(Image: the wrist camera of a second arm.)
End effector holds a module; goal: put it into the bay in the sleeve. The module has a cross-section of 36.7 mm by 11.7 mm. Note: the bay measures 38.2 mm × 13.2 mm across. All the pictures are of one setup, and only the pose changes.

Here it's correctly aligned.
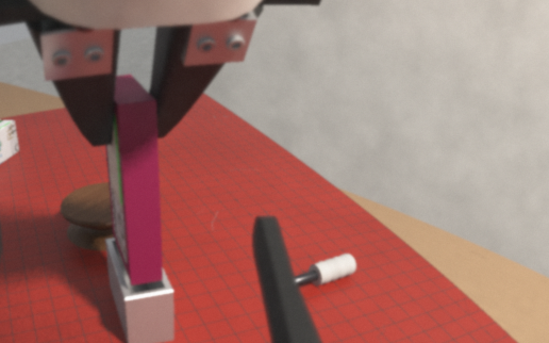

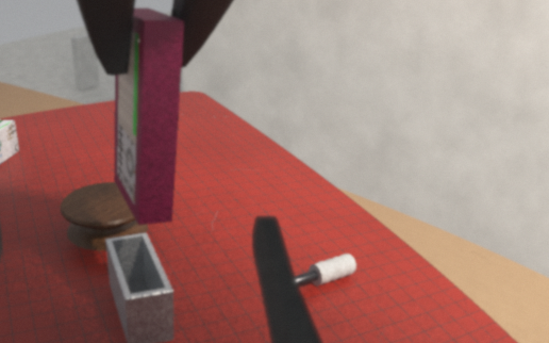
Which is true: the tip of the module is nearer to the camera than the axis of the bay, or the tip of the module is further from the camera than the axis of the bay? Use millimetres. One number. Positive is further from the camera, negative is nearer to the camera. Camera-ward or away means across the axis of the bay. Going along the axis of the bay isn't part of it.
-1.0
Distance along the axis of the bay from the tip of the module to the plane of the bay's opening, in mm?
27.9 mm

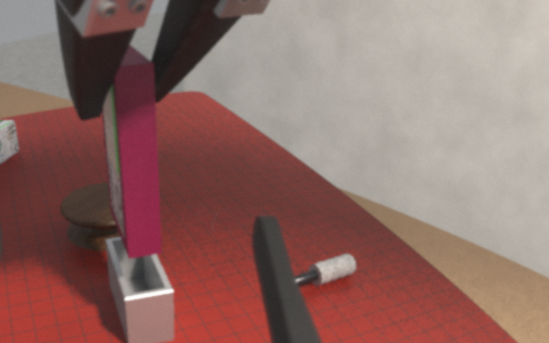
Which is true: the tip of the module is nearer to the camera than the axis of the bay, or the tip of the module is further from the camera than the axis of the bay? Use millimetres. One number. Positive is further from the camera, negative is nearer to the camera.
-0.4
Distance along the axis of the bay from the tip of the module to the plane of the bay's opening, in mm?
14.8 mm

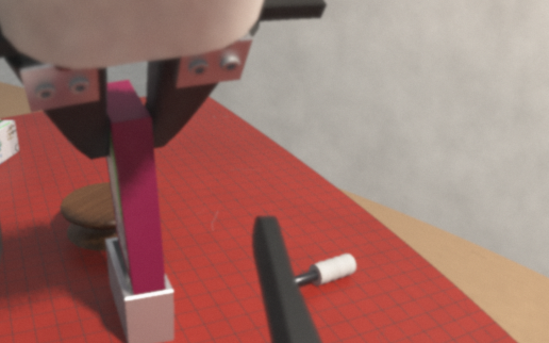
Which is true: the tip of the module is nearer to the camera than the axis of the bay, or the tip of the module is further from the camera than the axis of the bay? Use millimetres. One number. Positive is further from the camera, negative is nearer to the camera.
-2.7
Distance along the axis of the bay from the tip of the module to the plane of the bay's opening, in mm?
1.7 mm

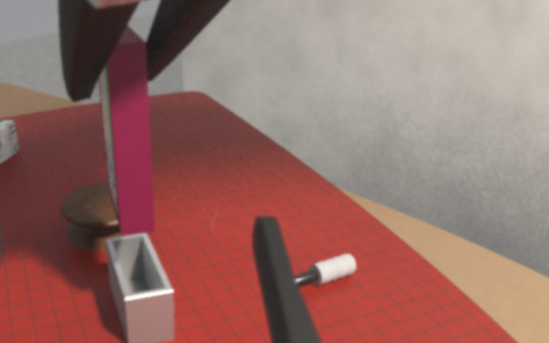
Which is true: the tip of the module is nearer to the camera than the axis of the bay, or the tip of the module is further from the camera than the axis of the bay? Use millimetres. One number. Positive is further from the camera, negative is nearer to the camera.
+5.0
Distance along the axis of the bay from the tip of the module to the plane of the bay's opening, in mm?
21.2 mm

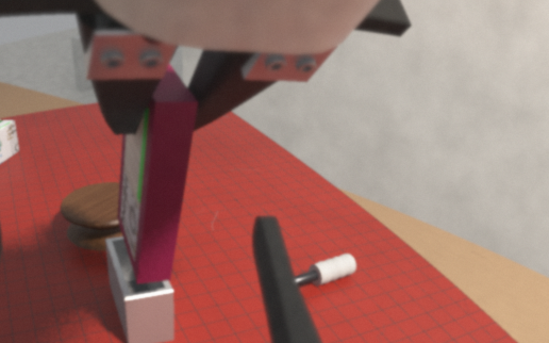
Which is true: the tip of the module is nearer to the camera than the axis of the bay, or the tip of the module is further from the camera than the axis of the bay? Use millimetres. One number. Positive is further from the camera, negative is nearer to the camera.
-8.5
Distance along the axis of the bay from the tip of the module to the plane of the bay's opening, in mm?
12.2 mm

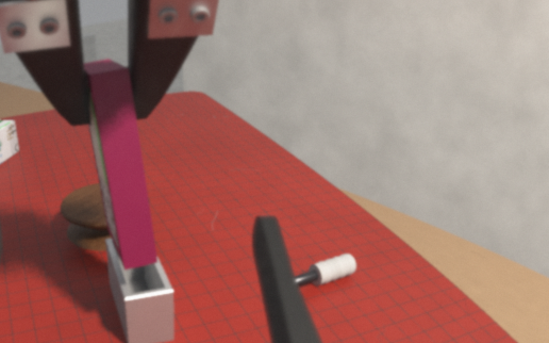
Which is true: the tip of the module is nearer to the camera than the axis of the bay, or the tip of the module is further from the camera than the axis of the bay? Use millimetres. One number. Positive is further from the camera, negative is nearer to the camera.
-4.6
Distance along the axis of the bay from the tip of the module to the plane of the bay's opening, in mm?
11.3 mm

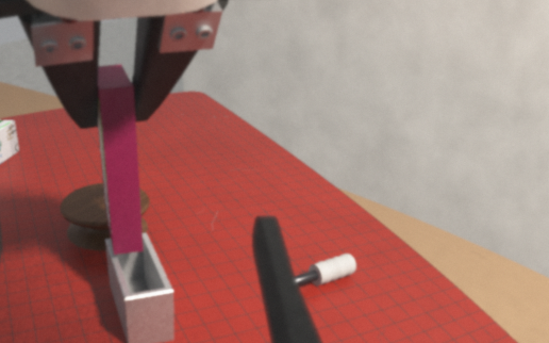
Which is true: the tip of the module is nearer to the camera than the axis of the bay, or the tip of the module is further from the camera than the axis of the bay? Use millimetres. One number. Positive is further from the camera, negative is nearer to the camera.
+21.8
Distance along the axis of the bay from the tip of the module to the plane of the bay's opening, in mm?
2.4 mm
